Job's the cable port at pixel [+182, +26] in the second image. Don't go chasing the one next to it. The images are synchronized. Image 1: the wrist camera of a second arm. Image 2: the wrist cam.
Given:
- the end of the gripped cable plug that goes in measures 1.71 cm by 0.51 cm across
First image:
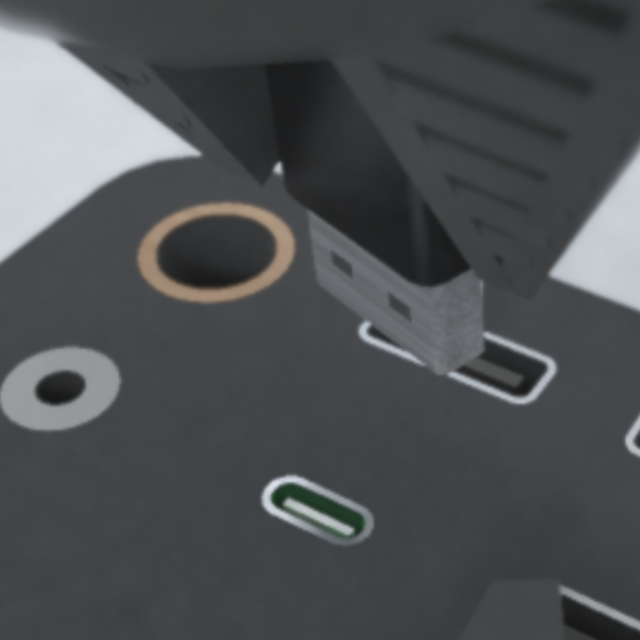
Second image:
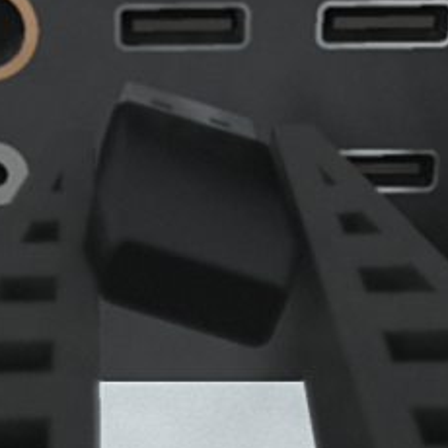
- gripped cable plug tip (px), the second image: [183, 116]
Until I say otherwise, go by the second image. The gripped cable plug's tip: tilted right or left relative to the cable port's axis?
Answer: right
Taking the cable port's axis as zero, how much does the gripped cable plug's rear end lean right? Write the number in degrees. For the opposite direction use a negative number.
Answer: -2.7
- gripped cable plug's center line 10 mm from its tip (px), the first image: [390, 218]
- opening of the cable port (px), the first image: [456, 349]
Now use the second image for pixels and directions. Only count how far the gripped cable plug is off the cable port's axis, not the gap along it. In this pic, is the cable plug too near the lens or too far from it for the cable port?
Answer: Too far
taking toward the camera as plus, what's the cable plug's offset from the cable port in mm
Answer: -9 mm
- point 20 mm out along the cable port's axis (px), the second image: [193, 78]
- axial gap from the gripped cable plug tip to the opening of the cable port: 11 mm
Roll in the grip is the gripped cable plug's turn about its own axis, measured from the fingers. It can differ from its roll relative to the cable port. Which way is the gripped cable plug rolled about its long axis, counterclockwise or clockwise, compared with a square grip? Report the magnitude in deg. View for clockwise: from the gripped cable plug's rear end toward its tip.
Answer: clockwise, 18.3 degrees
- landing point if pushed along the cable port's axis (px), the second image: [178, 85]
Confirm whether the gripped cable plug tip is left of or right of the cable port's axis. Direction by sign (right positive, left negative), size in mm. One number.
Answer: -2
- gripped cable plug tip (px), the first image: [398, 315]
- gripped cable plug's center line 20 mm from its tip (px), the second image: [187, 193]
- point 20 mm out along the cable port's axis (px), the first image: [456, 174]
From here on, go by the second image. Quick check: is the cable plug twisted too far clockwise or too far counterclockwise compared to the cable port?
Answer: clockwise
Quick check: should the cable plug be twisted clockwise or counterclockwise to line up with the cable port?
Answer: counterclockwise
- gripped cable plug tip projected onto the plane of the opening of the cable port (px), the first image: [402, 405]
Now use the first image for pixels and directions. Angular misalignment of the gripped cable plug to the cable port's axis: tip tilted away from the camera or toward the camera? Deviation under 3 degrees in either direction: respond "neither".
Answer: neither
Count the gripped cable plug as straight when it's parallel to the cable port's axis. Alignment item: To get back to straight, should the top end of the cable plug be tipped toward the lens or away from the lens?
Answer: The top end should be tipped 1.7° toward the lens.
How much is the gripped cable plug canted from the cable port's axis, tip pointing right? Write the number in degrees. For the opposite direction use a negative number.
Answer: 2.2
